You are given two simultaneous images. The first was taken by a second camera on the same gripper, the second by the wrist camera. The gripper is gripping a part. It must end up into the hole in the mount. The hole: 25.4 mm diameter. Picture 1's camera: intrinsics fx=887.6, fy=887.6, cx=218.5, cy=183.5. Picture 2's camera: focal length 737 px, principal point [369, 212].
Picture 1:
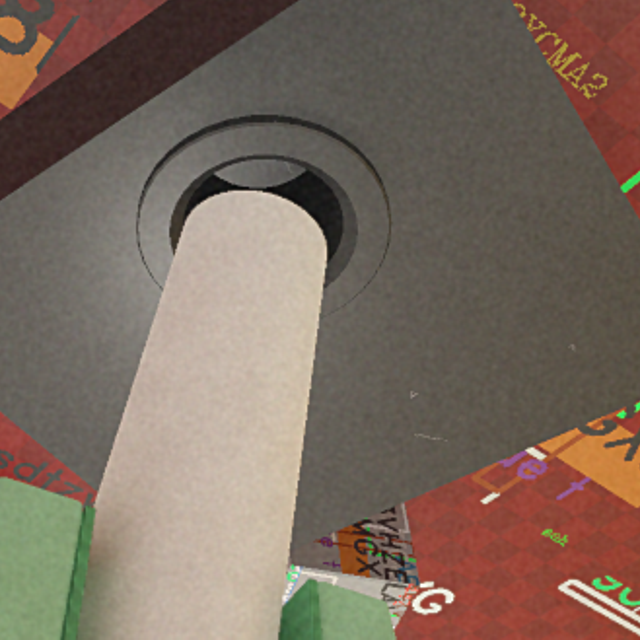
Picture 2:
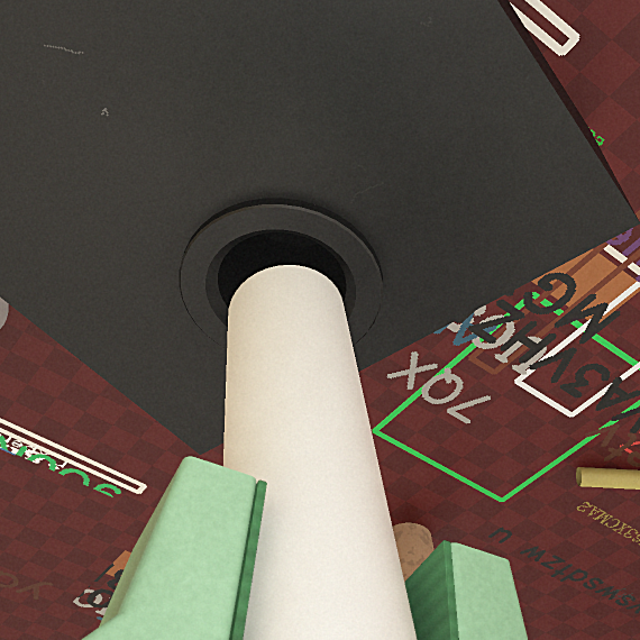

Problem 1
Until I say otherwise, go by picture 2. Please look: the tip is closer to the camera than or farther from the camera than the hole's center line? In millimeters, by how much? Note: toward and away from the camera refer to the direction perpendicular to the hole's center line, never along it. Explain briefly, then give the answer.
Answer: Picture 2: tip at [286, 314], hole at [280, 291]
Picture 1: tip at [253, 247], hole at [263, 235]
Let g be the gap along the axis, d the offset away from picture 2's camera, and s the offset to the right in picture 2
s ≈ 1.9 mm
In picture 2 it looks 4.1 mm out along the axis: 0.63 g + 0.77 d - 0.01 s = 4.1
In picture 1 it looks 1.7 mm out along the axis: 0.59 g - 0.78 d - 0.21 s = 1.7
Solving: g = 5.1 mm, d = 1.2 mm
=> farther, 1.2 mm
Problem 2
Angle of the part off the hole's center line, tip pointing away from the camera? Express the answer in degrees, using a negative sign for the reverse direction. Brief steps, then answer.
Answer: If it were straight, the part would be seen about 41° from end-on
It's seen about 34° from end-on
Its tail end leans 41 - 34 = 7° closer to the camera, so its tip points farther from the camera
=> 7
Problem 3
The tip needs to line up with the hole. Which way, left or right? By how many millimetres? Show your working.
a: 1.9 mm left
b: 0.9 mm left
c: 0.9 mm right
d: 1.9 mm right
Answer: Tip at [286, 314], hole at [280, 291]
Gap along the axis ≈ 5.1 mm
Pushed straight in, it lands at [289, 297]
Its miss has a component of 9.6 px right
Scale that way ≈ 5.13 px/mm
Offset = 9.6 / 5.13 = 1.9 mm
=> a
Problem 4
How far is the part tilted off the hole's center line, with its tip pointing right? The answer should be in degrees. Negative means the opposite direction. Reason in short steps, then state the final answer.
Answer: Tip at [286, 314]
50 mm back along its center line: [306, 529]
If it were straight, that would be at [245, 560]
The difference has a component of 53.6 px right
At about 7.59 px/mm, that's 53.6 / 7.59 = 7.1 mm
Its tail end leans asin(7.1 / 50) = 8° that way, so its tip points left
=> -8
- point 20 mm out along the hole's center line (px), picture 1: [267, 320]
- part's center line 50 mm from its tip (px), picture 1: [184, 559]
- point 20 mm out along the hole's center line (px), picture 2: [267, 364]
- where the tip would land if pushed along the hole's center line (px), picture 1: [253, 227]
